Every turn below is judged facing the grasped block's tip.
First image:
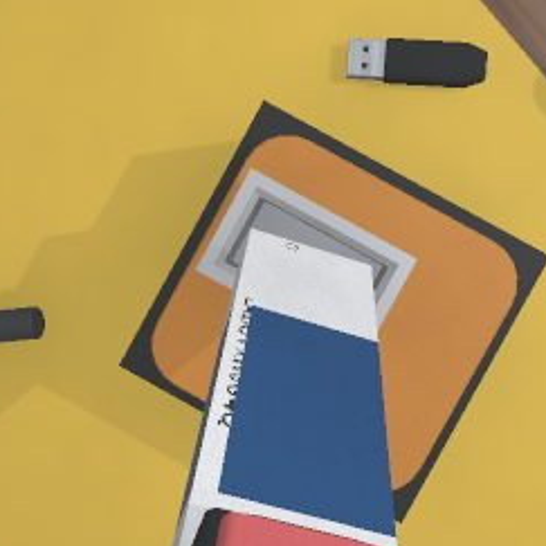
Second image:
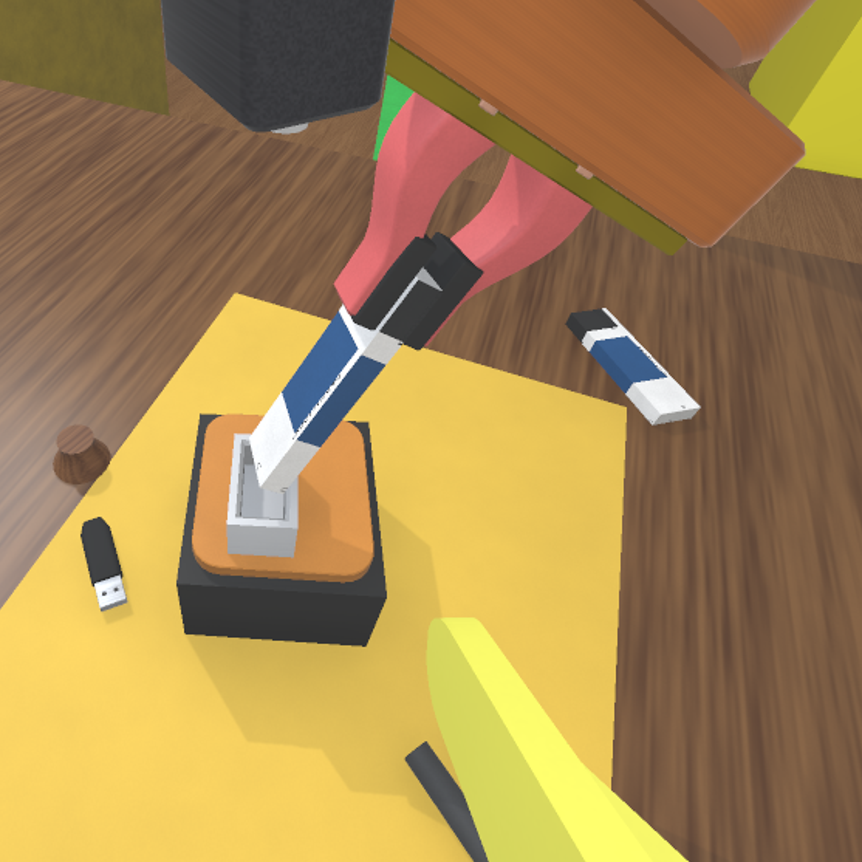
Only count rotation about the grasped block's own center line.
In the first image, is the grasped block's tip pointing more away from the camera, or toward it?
Away
